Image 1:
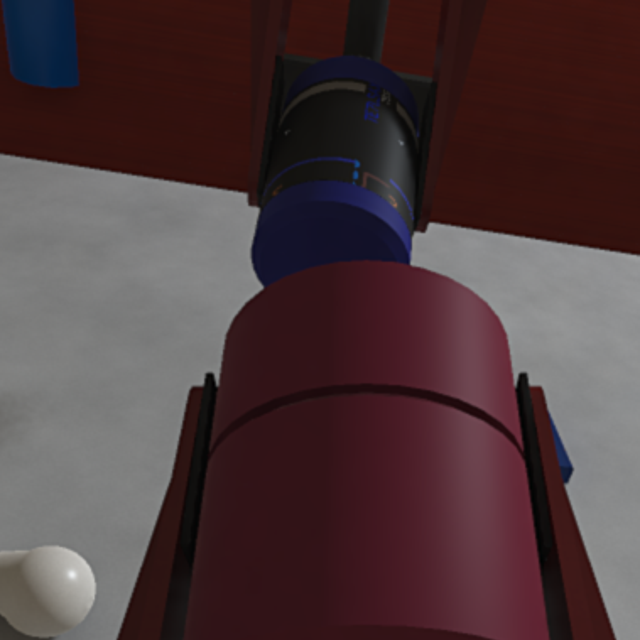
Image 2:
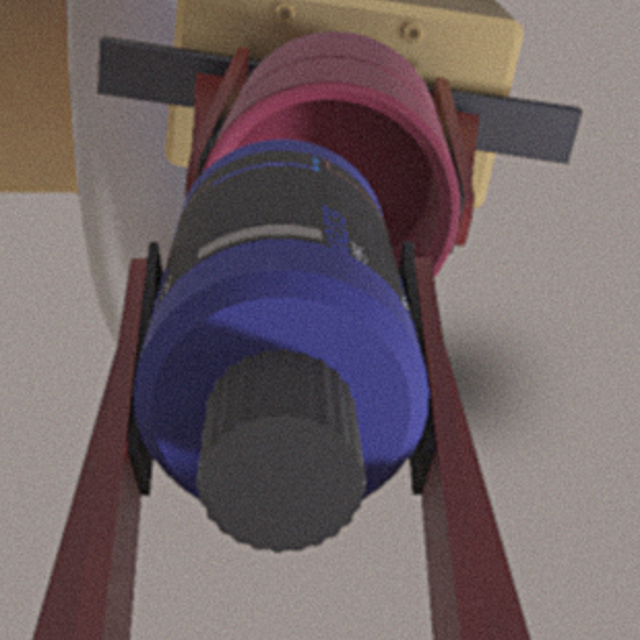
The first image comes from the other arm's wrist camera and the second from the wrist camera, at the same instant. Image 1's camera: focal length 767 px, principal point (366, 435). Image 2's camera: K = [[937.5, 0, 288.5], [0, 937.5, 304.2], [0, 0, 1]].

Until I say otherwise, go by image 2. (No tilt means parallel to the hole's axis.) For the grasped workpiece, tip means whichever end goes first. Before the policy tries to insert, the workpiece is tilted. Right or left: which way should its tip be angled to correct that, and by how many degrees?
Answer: Right, 4.3 degrees
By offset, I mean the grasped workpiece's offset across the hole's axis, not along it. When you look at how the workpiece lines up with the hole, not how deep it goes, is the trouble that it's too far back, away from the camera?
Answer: No
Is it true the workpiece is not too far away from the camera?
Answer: Yes
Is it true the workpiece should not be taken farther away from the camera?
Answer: No
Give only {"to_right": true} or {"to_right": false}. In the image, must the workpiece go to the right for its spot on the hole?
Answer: {"to_right": true}
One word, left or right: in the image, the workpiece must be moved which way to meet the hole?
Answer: right
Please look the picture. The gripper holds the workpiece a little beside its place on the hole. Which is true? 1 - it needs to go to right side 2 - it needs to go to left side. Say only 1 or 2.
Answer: 1
